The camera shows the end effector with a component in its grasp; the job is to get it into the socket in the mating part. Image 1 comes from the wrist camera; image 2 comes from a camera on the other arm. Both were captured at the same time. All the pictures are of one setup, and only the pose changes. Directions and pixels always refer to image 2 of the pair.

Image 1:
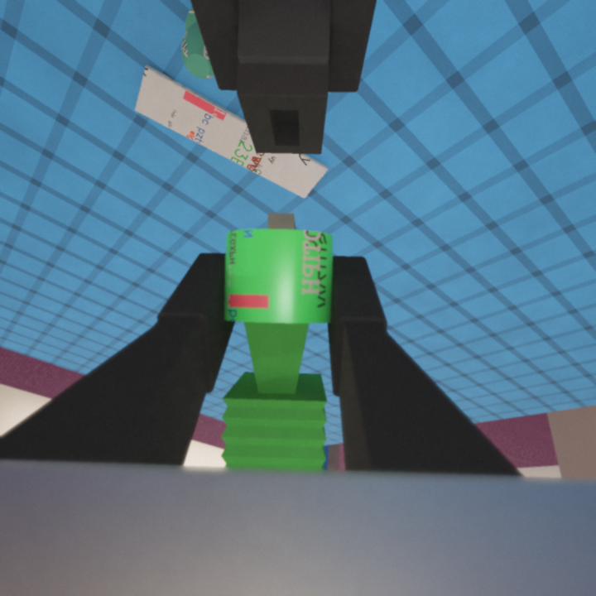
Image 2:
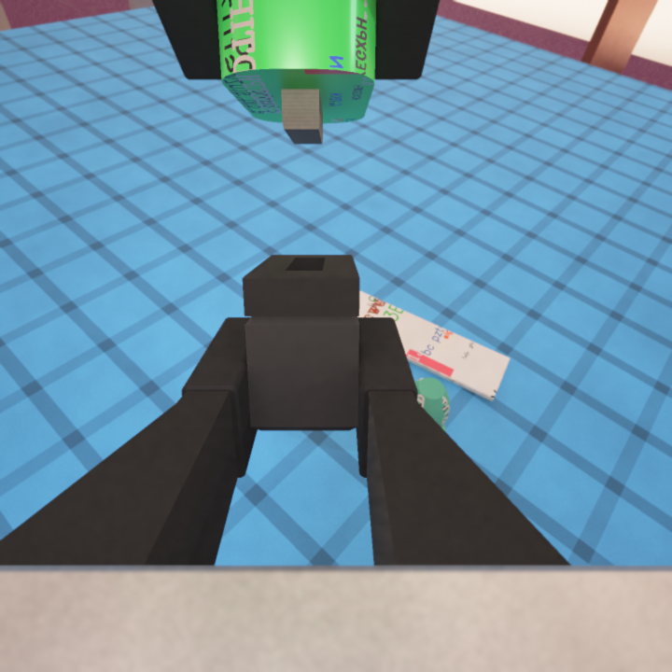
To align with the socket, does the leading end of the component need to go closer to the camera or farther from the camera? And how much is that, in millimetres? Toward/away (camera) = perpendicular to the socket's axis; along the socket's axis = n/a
0 mm

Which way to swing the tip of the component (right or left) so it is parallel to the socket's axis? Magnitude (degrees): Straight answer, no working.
0.0°

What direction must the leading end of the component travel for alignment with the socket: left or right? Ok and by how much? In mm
0 mm

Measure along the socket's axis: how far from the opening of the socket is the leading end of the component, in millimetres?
25 mm

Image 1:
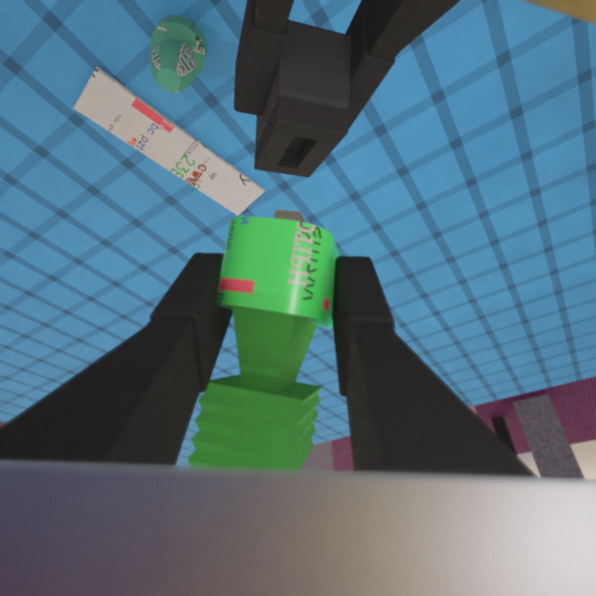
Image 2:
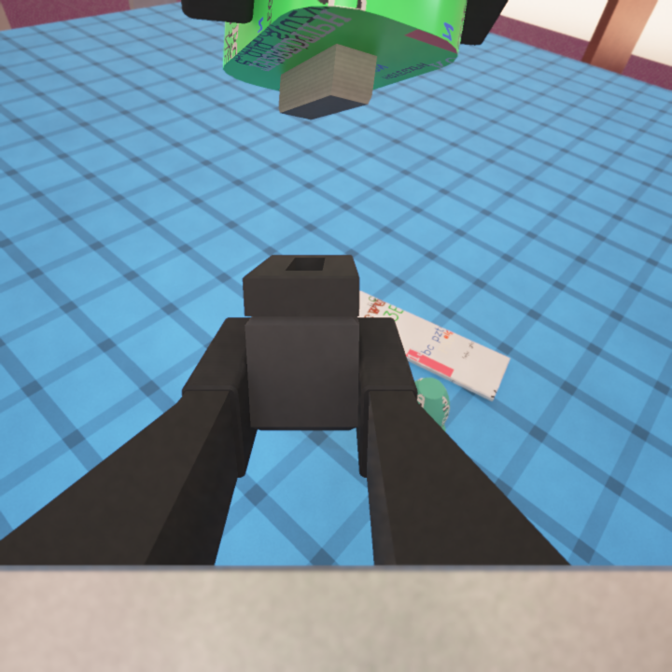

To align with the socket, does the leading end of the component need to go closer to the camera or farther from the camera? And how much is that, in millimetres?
17 mm farther

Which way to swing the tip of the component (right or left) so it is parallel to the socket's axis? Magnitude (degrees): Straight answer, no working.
6.8° right

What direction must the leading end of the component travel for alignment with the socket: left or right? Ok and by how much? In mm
3 mm left

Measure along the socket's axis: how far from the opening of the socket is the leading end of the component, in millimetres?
27 mm

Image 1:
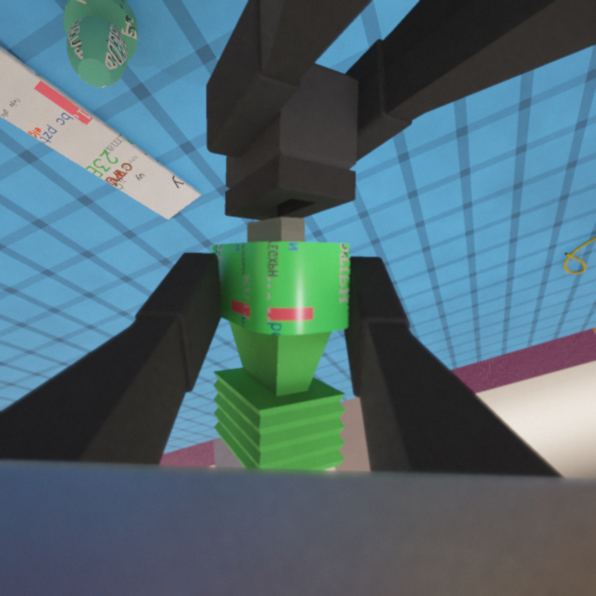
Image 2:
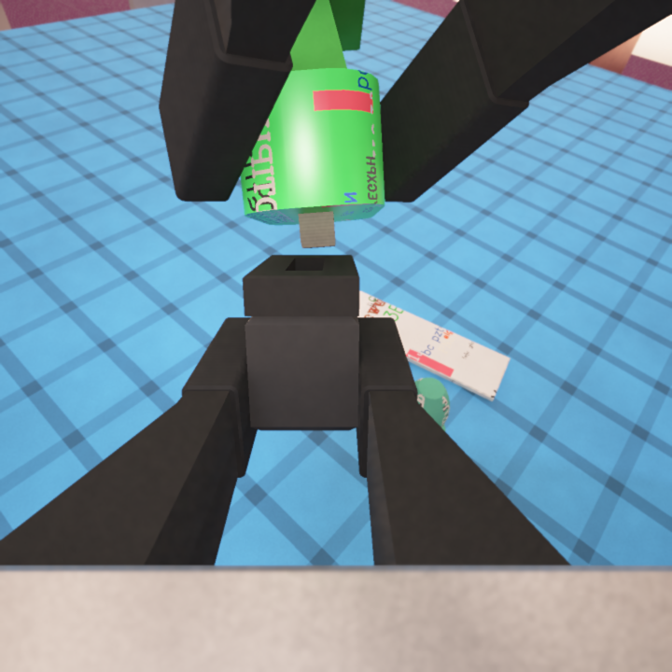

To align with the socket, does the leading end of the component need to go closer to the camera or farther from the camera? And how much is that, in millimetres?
0 mm

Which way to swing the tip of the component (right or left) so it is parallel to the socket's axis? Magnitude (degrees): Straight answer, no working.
3.8° left

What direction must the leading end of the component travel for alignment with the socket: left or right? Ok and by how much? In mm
3 mm left

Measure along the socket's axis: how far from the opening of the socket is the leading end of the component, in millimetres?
4 mm

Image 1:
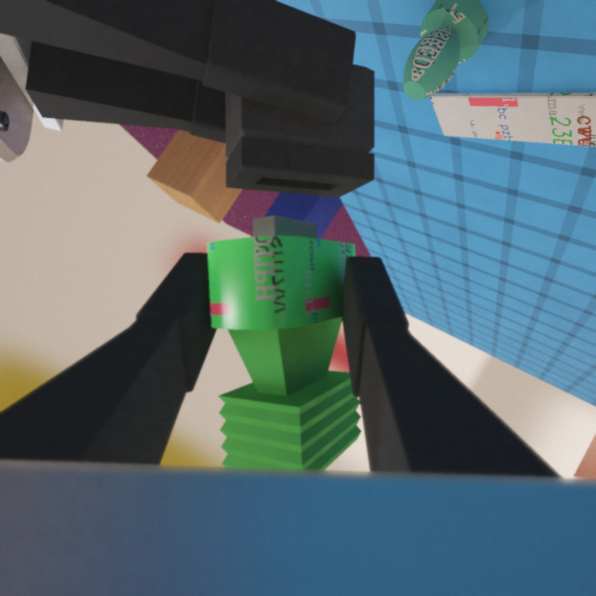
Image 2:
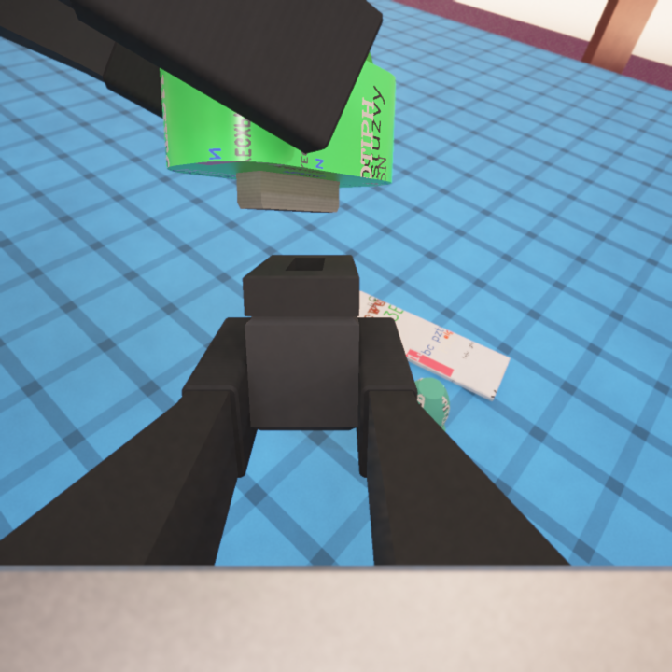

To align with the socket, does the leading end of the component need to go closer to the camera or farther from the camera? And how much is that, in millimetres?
4 mm farther

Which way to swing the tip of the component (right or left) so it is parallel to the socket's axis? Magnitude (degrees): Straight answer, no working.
1.0° right

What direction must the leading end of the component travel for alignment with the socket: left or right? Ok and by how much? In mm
3 mm right

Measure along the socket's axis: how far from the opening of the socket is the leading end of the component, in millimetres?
11 mm

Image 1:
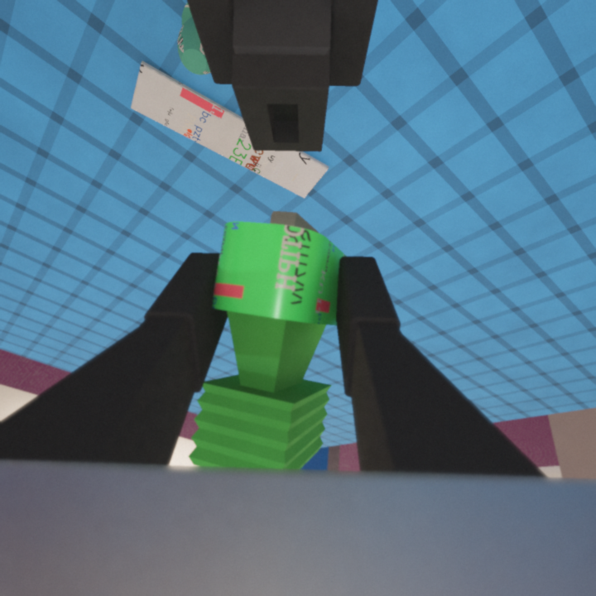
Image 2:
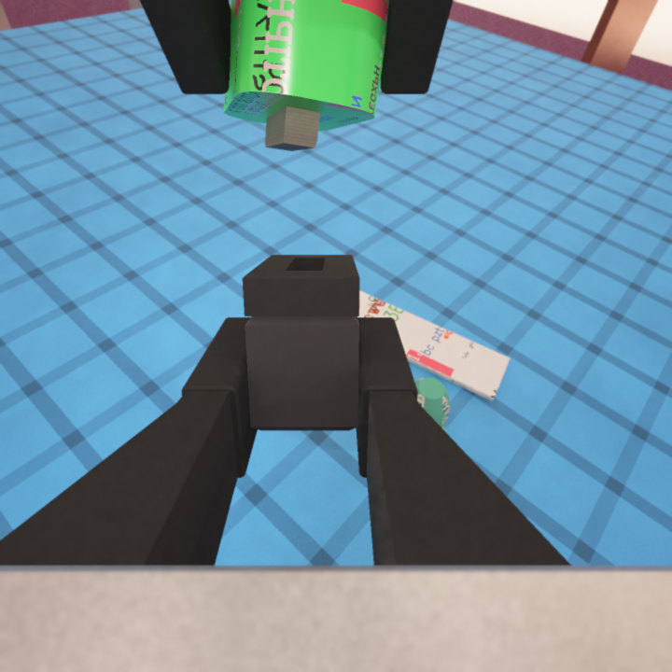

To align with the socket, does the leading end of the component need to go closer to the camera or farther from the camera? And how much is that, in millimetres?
7 mm closer

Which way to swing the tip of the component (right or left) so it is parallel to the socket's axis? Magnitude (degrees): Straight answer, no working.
7.0° right

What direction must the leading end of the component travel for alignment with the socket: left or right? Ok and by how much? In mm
4 mm right

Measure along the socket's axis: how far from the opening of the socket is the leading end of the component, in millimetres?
24 mm

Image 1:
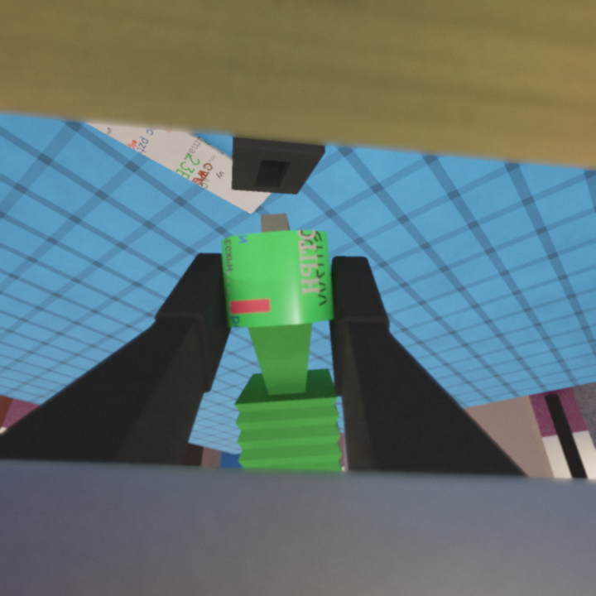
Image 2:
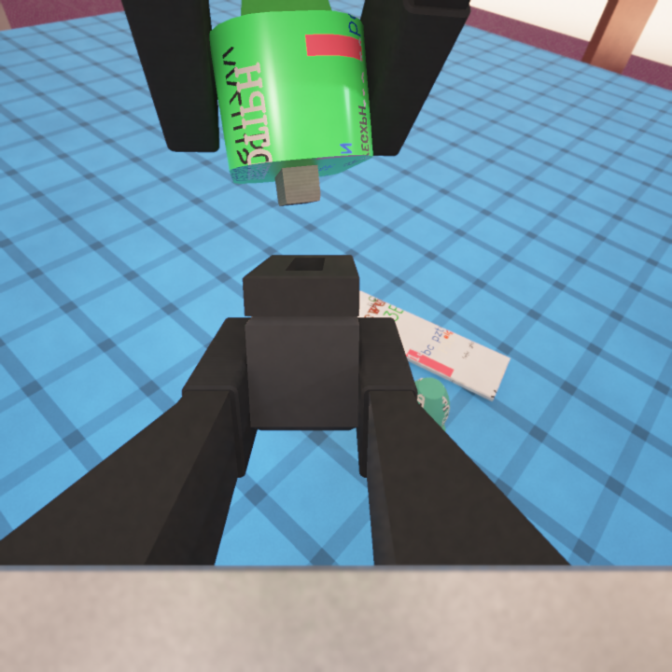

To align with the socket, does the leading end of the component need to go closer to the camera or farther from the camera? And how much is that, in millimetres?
1 mm closer

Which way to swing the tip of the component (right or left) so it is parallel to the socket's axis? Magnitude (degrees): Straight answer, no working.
5.7° left

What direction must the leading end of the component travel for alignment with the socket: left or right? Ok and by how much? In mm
2 mm right

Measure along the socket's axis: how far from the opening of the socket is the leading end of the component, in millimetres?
12 mm
